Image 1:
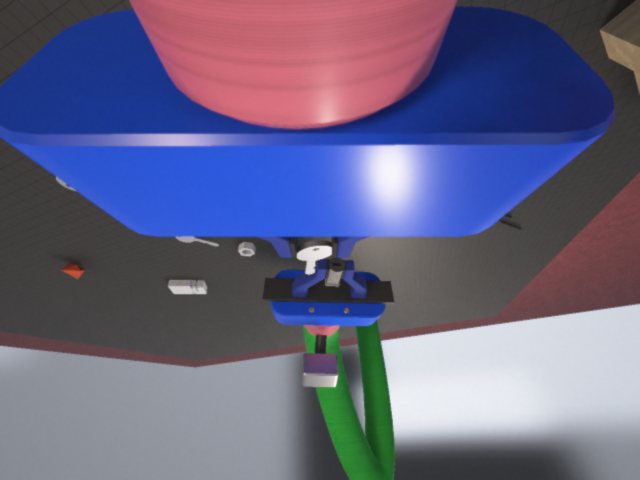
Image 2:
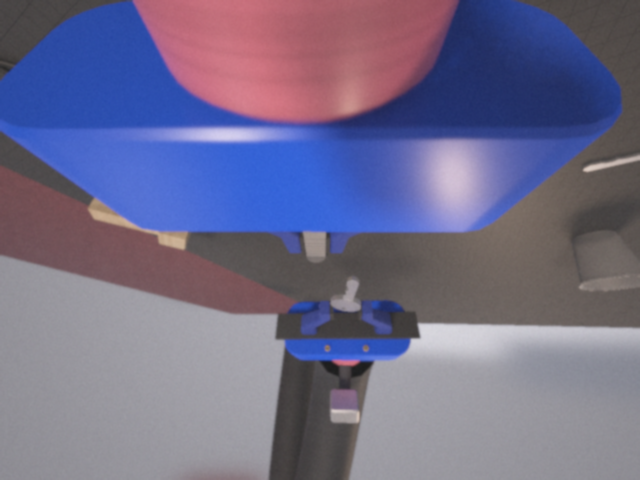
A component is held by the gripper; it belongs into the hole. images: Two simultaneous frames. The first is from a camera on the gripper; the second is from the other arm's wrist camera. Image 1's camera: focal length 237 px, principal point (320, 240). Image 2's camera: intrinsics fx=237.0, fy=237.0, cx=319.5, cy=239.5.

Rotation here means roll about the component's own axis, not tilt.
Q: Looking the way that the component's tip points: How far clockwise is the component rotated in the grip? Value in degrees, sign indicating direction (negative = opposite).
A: -10
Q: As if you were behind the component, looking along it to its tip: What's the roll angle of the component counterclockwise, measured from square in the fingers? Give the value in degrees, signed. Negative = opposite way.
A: 10
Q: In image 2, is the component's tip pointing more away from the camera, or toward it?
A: toward
